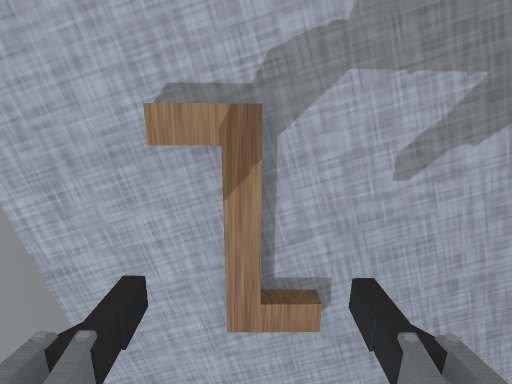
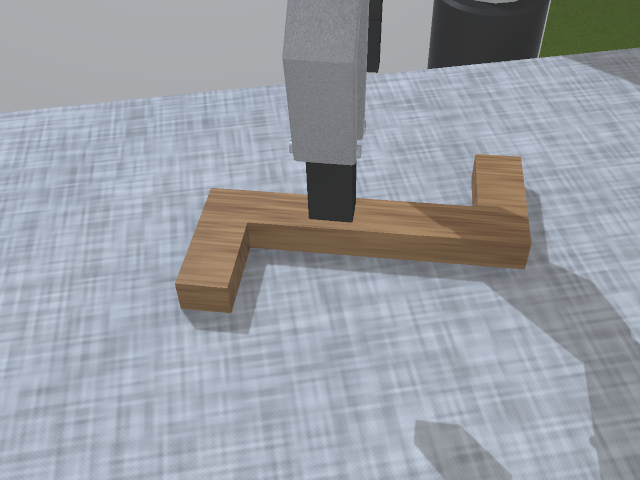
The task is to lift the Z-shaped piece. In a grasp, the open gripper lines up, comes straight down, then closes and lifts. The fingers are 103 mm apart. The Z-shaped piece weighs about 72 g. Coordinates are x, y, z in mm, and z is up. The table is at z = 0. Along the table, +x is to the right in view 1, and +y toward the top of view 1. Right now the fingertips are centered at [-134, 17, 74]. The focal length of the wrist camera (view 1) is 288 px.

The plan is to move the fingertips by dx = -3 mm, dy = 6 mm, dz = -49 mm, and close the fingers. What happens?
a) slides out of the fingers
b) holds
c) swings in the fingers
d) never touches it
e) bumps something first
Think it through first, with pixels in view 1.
Open fingertips: [168, 238] and [323, 239]
Their height above the table: 25 mm
Way in: clear.
Between the pads: nothing. They close 7 mm short of it.
Answer: d
